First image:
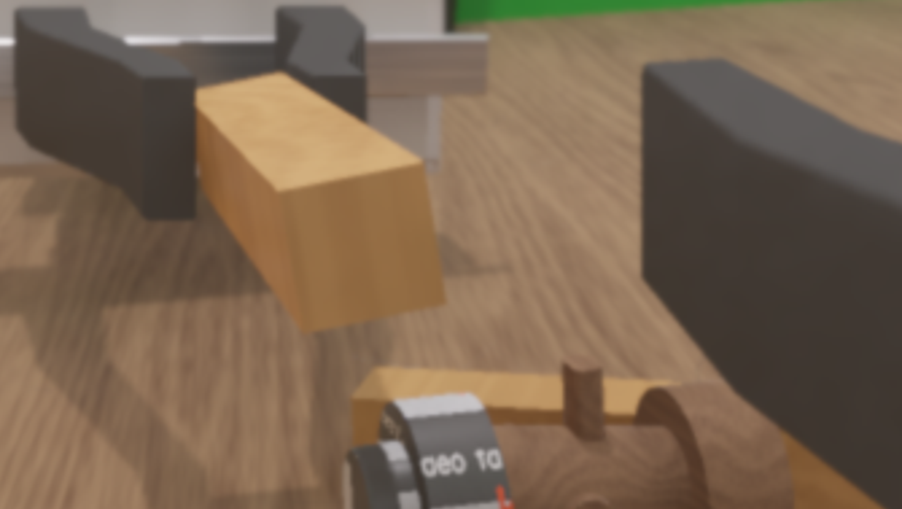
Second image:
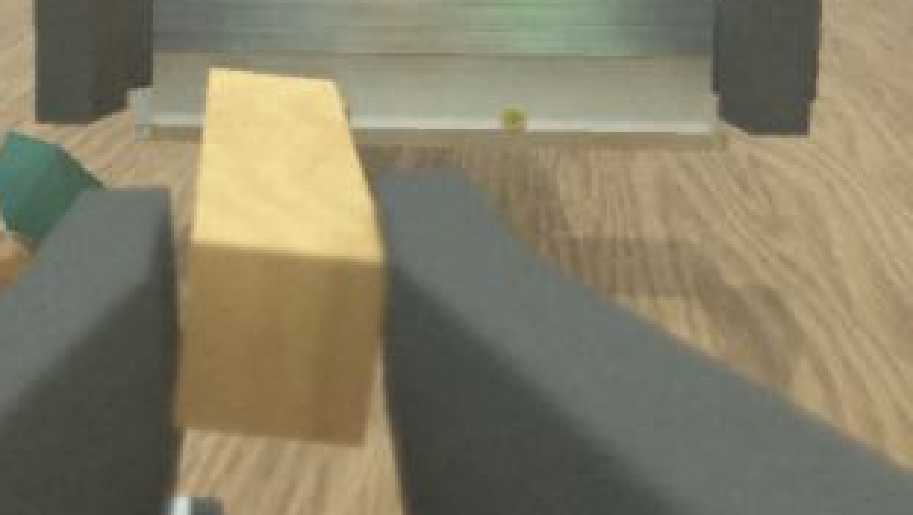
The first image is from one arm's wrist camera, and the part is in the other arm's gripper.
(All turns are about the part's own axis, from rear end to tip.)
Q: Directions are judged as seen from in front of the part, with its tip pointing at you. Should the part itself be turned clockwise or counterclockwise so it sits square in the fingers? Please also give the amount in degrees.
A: 10° clockwise

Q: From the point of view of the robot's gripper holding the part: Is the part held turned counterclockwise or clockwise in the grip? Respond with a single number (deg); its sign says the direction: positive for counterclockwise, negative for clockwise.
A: -10

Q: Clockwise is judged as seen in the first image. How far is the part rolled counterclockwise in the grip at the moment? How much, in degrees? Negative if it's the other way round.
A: 10

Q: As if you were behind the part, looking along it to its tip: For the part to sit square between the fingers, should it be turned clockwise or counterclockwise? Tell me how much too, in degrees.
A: 10° counterclockwise
